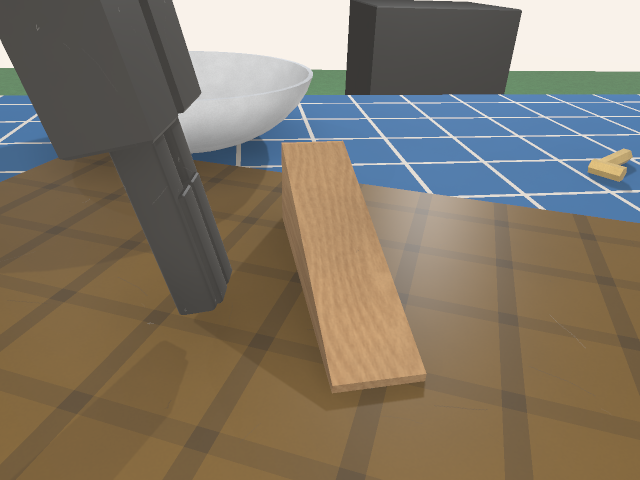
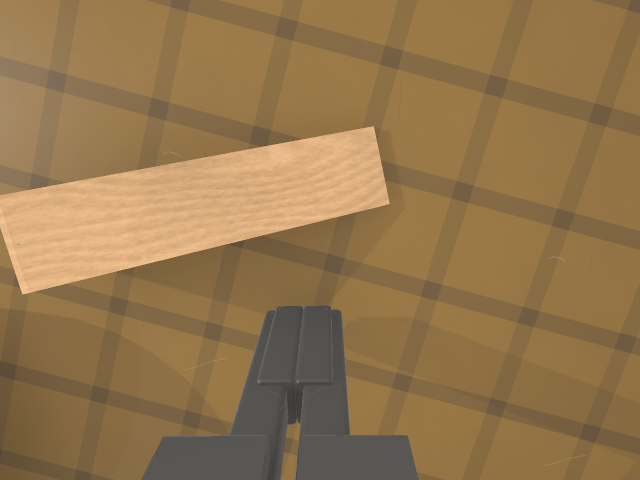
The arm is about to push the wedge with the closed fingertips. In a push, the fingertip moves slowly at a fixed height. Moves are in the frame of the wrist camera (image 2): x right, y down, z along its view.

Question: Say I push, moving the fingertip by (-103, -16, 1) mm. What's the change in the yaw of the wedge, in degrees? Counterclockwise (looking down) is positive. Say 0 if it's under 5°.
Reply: 0

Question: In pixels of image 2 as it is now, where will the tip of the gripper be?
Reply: (22, 279)

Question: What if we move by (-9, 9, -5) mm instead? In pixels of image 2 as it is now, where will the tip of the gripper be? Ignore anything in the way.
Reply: (278, 352)

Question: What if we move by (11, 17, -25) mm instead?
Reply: (338, 402)

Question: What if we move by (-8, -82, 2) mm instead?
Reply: (282, 100)

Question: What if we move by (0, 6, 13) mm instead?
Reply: (304, 331)
